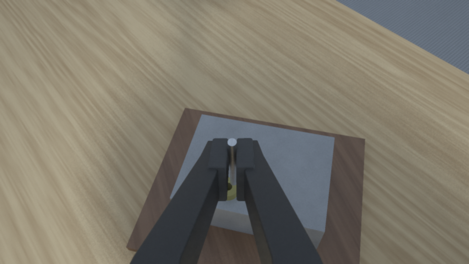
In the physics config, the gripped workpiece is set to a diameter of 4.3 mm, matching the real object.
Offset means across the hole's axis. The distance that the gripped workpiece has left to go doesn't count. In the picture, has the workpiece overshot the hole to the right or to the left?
It has overshot to the right.
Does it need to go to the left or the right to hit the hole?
left
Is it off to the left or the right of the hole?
right
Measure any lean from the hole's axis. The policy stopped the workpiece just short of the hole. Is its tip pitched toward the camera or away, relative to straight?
Its tip is pitched away from the camera.
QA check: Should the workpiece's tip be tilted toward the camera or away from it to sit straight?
The tip should be tilted 5° toward the camera.
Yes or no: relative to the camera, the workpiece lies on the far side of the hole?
No
